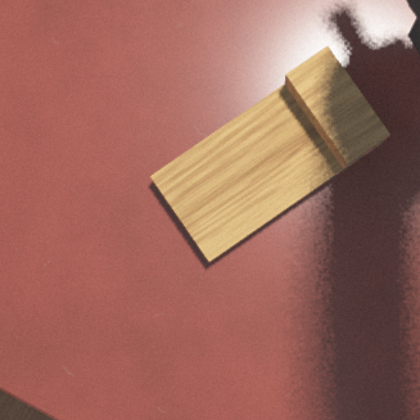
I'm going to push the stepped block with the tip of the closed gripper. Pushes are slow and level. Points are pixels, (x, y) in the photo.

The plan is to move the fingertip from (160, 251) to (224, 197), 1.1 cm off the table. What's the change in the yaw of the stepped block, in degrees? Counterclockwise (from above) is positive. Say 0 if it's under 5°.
0
